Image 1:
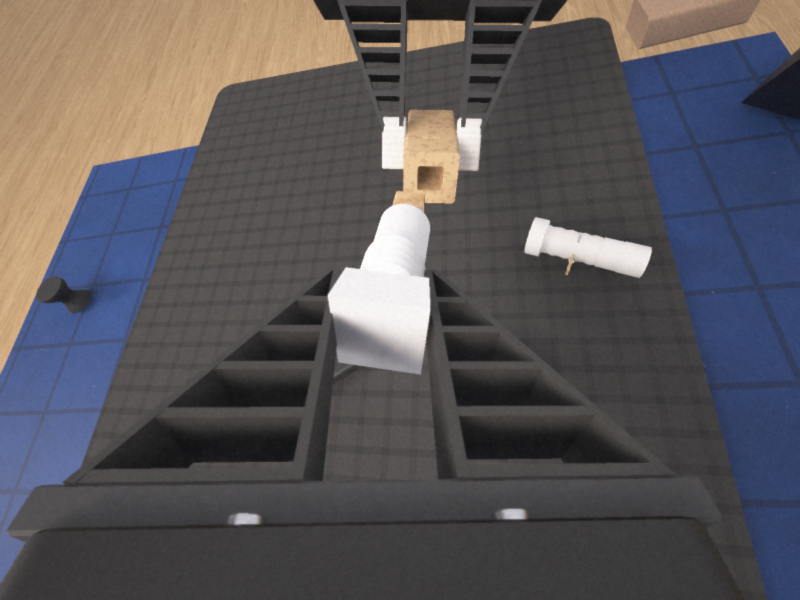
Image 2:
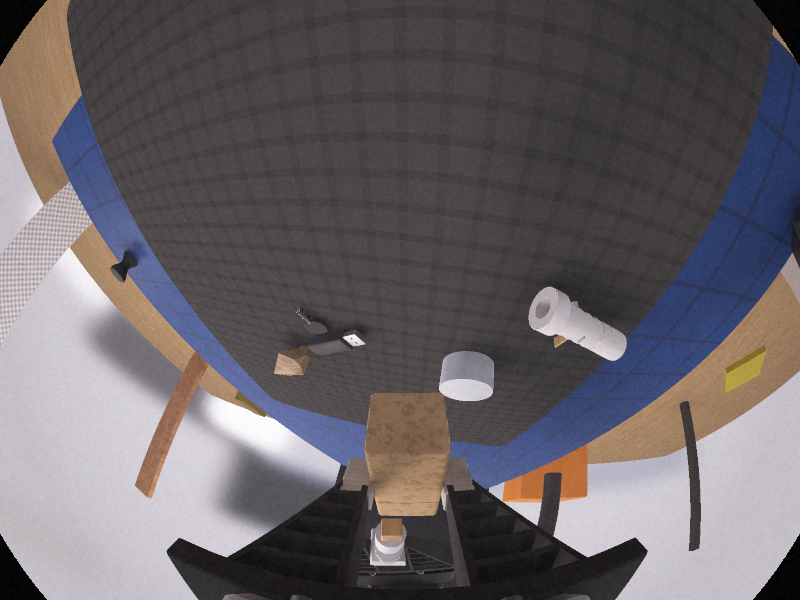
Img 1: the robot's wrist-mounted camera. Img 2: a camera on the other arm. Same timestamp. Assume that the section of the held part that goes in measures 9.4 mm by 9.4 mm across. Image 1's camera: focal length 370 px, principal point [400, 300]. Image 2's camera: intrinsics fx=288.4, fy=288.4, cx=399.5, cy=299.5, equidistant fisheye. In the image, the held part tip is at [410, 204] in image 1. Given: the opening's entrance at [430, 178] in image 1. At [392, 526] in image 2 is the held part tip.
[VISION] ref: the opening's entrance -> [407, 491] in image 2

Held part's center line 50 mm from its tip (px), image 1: [383, 319]
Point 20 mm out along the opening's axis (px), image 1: [430, 205]
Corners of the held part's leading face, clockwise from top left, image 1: [397, 190], [424, 193], [422, 217], [396, 214]
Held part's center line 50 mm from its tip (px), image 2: [388, 546]
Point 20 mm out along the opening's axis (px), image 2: [407, 508]
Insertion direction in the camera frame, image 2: [-0.02, -0.88, -0.47]
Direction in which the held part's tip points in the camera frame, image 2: [0.07, -0.87, -0.49]
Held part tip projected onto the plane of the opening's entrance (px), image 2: [388, 505]
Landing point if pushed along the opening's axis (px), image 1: [413, 163]
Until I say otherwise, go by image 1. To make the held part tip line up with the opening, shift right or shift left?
Right
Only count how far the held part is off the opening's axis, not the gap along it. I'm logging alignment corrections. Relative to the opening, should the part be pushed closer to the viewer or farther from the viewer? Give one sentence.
It should be pushed farther from the viewer.
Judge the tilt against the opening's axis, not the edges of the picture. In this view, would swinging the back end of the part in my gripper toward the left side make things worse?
Yes
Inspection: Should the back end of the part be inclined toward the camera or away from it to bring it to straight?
The back end should be inclined 1.6° toward the camera.
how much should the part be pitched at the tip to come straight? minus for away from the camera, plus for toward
-1.6°
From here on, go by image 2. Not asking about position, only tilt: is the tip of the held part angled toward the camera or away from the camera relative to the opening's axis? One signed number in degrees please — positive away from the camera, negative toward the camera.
-2.0
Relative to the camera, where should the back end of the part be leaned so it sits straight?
Toward the camera
